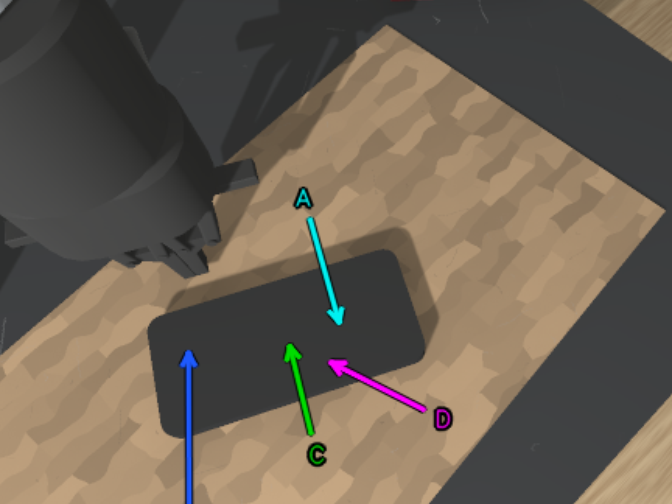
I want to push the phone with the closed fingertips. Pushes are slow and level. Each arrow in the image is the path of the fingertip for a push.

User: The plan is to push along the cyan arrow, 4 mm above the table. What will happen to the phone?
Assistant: It slides, and turns clockwise by about 25° (seen from above).

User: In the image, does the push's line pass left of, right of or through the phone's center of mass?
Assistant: Right of it

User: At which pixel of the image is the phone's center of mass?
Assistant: [287, 339]

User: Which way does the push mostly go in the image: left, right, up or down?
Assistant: down

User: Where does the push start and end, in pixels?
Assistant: From [310, 219] to [339, 322]
